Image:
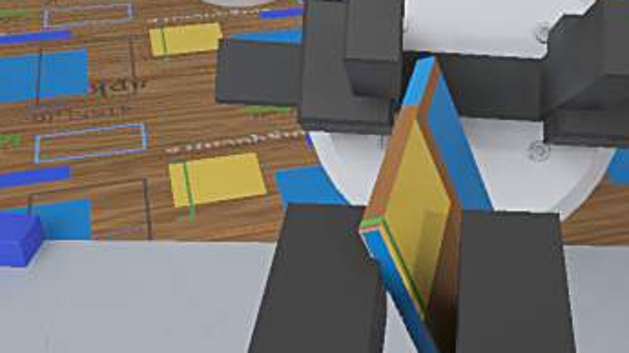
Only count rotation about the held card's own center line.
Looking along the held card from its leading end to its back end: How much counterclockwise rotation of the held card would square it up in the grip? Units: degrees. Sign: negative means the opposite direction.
21
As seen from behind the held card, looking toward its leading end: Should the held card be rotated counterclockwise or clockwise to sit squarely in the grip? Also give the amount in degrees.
21° clockwise
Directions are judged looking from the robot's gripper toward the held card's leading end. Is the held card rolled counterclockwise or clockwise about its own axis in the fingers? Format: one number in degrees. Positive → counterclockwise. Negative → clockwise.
21
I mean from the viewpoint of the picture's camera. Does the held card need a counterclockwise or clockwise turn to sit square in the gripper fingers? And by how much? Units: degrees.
21° clockwise
